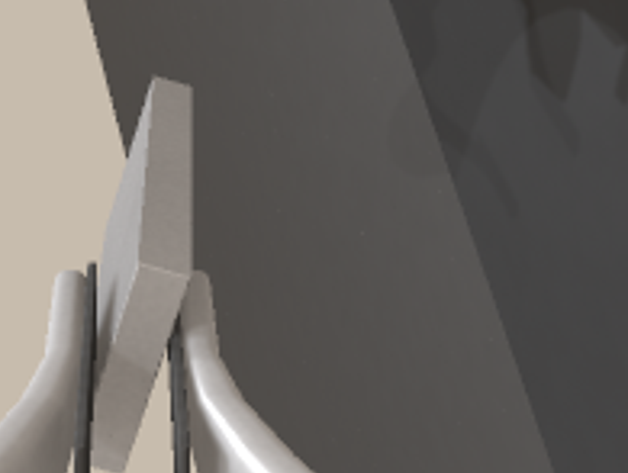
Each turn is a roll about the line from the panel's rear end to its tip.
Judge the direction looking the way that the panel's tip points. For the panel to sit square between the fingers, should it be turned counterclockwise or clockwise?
Counterclockwise
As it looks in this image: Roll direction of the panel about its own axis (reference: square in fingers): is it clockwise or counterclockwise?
Clockwise
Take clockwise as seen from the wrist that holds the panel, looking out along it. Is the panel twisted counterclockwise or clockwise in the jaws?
Clockwise
